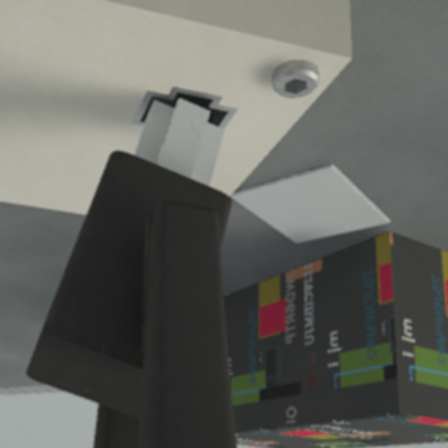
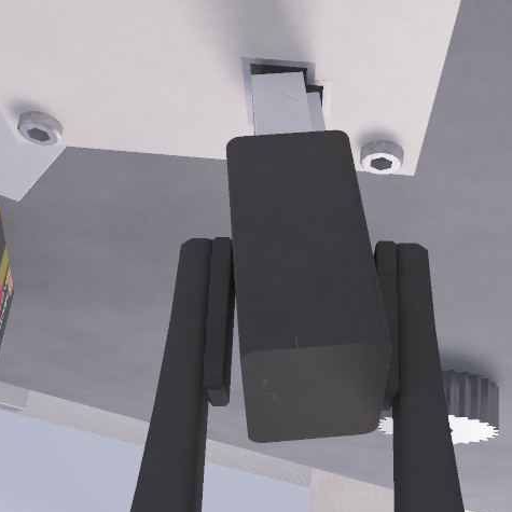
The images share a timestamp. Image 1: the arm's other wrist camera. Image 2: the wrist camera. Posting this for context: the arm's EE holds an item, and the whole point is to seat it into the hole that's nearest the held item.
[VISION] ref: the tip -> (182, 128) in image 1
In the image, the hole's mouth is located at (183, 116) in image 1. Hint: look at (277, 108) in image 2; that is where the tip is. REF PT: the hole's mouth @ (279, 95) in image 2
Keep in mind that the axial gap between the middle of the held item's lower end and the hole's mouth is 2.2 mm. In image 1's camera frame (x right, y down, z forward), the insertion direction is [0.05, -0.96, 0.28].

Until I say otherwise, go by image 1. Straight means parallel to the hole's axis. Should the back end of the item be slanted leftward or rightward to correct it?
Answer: It should be slanted rightward.
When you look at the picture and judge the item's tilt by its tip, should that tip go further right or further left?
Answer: The tip should go further left.
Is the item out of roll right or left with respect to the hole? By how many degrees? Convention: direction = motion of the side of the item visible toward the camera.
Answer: 0°
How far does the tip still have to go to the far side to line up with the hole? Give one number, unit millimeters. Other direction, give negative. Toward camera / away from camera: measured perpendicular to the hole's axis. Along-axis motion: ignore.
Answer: 0.0
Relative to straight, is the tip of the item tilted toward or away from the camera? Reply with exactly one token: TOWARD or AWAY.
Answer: AWAY
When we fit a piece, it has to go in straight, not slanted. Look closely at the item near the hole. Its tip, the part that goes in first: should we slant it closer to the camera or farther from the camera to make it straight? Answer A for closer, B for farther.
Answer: A
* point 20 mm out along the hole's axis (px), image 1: (178, 234)
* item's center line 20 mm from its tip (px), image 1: (151, 226)
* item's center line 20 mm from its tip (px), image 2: (291, 217)
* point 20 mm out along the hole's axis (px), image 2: (262, 226)
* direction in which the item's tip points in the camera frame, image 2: [-0.09, -0.81, 0.58]
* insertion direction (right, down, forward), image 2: [0.10, -0.93, 0.35]
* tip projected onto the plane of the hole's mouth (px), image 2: (279, 95)
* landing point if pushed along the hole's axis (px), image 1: (183, 116)
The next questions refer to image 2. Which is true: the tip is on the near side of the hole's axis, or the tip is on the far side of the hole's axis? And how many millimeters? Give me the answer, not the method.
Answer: 0.0 mm
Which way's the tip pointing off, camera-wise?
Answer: Away from the camera.
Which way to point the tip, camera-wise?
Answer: Toward the camera.
